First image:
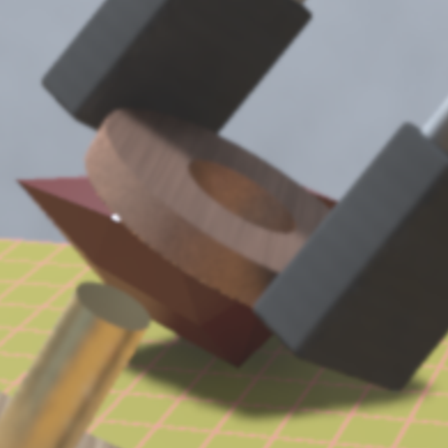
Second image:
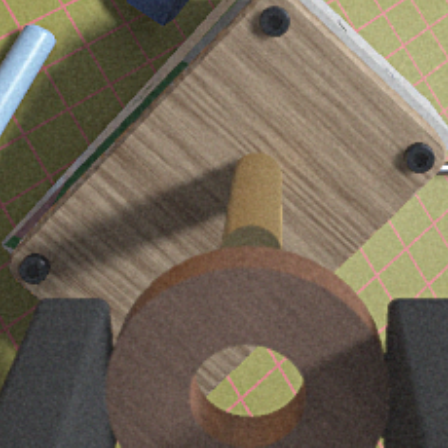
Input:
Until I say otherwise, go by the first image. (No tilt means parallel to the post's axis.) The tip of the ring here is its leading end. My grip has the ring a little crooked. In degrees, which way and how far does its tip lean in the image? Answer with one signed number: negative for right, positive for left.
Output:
2°
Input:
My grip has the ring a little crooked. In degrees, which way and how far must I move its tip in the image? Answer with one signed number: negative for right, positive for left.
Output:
-2°
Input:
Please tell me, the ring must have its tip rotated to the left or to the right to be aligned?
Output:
To the right.
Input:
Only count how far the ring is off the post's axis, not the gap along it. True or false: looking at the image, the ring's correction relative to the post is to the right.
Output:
False
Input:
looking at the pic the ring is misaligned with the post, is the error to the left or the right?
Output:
to the right
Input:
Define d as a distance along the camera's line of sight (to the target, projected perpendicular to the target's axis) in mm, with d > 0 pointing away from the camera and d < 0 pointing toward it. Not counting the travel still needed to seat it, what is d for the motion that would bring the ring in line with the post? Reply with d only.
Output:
-8
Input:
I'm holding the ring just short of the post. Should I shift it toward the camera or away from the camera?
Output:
I should shift it toward the camera.
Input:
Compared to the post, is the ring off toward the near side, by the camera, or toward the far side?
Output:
Toward the far side, 8 mm.
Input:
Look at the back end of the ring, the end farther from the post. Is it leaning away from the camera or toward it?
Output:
Away
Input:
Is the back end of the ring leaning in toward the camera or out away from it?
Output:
away
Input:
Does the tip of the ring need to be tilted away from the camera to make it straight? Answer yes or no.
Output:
yes
